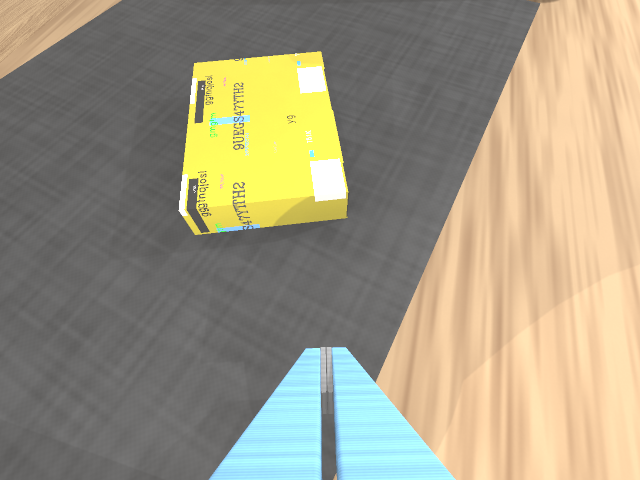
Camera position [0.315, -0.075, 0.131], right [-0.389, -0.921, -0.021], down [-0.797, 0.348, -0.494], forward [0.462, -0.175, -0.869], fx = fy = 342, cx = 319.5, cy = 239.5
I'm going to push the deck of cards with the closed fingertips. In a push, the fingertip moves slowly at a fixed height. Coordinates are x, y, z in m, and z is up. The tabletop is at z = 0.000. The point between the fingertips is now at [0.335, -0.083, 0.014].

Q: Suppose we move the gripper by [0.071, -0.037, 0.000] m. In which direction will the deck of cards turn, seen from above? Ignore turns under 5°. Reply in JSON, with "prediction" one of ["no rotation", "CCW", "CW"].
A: {"prediction": "CCW"}

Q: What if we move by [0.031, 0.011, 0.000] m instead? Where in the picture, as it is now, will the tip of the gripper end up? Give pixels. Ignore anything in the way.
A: [263, 288]
